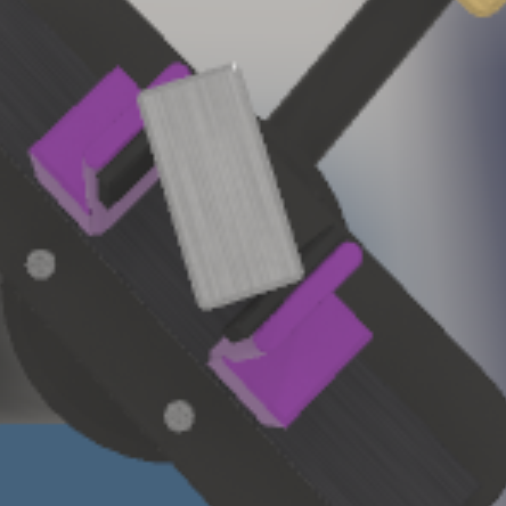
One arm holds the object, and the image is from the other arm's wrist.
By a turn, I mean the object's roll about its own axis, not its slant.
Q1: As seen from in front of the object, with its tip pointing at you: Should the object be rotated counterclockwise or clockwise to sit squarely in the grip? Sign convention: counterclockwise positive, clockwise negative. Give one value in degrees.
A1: 27

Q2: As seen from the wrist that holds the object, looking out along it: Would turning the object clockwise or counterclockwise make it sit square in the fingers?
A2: Clockwise

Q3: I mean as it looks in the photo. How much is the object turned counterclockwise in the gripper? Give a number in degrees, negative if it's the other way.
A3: -27
